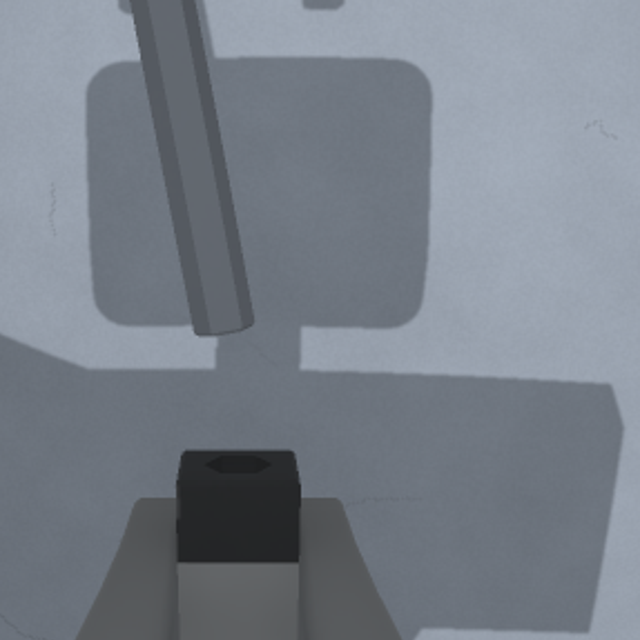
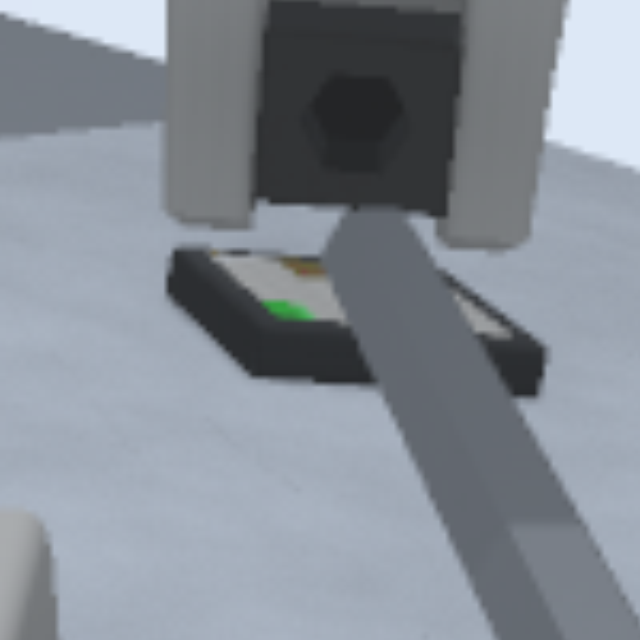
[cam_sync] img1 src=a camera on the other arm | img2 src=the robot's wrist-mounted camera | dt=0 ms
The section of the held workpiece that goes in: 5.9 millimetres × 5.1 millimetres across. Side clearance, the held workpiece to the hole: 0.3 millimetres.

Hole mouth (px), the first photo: [238, 464]
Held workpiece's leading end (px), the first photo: [225, 331]
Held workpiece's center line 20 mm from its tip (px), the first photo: [186, 127]
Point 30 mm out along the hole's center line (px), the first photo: [238, 146]
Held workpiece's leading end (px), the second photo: [371, 251]
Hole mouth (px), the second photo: [356, 124]
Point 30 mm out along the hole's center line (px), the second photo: [351, 286]
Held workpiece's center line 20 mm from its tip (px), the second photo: [444, 390]
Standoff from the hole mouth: 12.2 mm
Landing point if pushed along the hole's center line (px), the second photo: [372, 188]
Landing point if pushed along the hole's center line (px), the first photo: [225, 453]
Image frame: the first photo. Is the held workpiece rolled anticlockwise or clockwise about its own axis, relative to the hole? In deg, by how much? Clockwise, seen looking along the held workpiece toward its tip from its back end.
6 degrees anticlockwise
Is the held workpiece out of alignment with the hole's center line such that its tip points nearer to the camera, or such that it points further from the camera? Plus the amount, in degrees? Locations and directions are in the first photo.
1 degree nearer
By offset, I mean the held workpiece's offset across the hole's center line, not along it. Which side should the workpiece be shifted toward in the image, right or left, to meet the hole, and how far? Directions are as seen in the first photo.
Right, 1.2 mm
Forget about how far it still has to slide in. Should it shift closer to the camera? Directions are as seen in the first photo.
Yes
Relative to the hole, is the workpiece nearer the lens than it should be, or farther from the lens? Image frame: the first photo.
Farther
